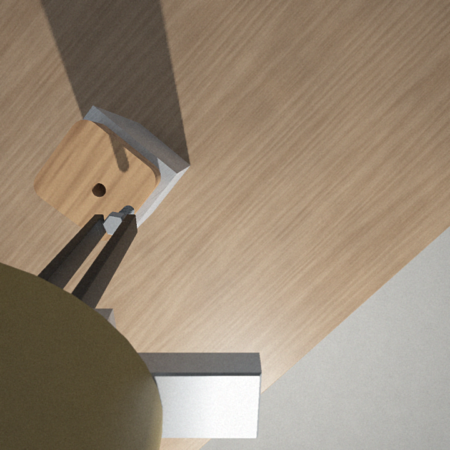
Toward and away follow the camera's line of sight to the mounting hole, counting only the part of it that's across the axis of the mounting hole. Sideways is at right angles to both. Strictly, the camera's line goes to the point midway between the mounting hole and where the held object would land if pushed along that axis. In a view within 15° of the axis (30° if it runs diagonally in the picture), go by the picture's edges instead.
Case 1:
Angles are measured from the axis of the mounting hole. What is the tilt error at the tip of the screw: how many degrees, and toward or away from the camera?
4° toward the camera
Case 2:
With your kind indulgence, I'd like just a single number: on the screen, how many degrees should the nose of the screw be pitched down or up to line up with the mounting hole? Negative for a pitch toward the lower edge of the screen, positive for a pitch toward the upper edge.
-5°
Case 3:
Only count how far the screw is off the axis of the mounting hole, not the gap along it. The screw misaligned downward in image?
Yes
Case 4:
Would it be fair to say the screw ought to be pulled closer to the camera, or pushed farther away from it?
pushed
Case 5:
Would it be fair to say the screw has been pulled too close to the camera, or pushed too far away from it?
pulled
